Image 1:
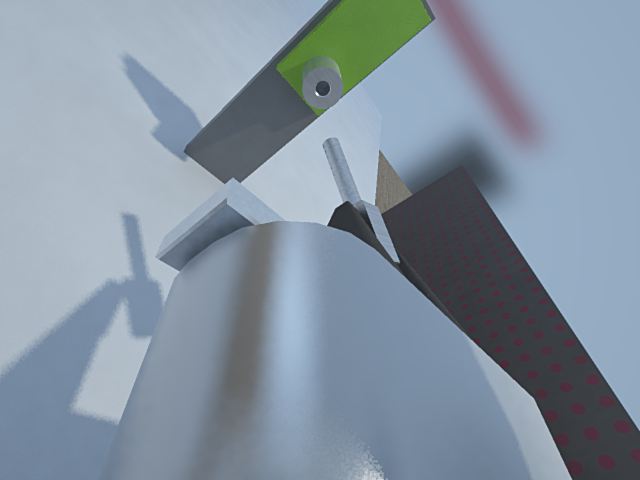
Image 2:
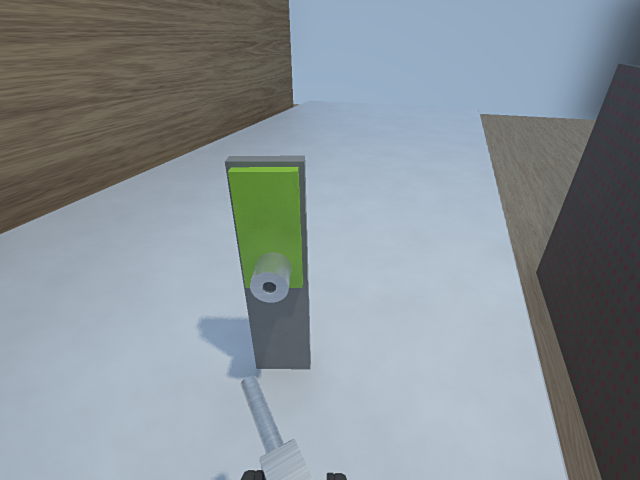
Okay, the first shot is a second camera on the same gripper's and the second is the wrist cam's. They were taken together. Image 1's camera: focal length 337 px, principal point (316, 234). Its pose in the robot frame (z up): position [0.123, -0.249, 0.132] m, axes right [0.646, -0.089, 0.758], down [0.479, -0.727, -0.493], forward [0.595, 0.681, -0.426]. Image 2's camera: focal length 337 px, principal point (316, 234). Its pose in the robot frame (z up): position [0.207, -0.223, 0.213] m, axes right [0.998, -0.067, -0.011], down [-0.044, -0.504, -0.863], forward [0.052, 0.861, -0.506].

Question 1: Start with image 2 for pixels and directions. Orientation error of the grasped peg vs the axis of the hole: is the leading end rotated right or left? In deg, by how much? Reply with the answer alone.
Left, 30 degrees

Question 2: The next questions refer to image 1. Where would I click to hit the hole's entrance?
(322, 88)

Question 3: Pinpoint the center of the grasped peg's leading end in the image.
(330, 142)

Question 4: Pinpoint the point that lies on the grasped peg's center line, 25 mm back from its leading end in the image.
(351, 199)

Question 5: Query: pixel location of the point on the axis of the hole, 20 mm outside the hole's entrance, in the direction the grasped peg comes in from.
(324, 104)

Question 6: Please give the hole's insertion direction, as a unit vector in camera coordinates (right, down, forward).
[-0.03, -0.68, 0.73]

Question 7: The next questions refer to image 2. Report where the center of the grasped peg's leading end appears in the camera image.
(248, 380)

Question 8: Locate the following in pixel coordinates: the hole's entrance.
(269, 287)

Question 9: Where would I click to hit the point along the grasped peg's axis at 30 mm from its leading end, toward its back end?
(278, 457)

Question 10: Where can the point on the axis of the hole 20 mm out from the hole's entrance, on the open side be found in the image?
(263, 314)

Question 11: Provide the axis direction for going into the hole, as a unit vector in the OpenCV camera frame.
[0.02, -0.51, 0.86]

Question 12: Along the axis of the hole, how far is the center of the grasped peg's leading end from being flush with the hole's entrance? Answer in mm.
56 mm

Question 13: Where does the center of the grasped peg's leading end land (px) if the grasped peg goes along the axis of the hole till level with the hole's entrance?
(269, 287)

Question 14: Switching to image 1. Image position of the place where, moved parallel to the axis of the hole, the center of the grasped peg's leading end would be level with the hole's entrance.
(323, 88)

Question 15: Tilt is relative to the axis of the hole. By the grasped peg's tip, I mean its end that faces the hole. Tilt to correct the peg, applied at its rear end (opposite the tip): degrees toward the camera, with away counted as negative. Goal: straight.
28°

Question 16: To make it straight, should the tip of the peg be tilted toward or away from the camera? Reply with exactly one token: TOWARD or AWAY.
AWAY
